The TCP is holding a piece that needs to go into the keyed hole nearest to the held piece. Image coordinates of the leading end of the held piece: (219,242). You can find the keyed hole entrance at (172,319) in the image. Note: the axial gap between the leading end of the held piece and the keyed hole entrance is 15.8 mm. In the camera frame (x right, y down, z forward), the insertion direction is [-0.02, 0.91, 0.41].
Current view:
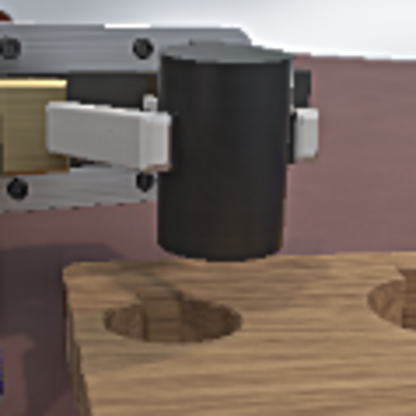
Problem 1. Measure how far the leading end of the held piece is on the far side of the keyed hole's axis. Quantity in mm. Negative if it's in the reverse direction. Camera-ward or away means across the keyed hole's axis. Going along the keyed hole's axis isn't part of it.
1.2
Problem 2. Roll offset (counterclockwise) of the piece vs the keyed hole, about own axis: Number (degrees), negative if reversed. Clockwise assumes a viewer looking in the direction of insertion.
3
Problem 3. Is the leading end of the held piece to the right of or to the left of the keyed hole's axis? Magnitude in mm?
Right, 9.3 mm
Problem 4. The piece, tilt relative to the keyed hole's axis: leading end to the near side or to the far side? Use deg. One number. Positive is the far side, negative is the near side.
2
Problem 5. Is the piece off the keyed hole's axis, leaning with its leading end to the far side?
Yes
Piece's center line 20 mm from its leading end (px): (223,140)
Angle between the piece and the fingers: 97 deg
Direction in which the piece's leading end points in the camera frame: [-0.03, 0.89, 0.45]
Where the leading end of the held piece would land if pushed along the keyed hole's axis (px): (217,317)
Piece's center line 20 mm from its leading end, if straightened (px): (222,139)
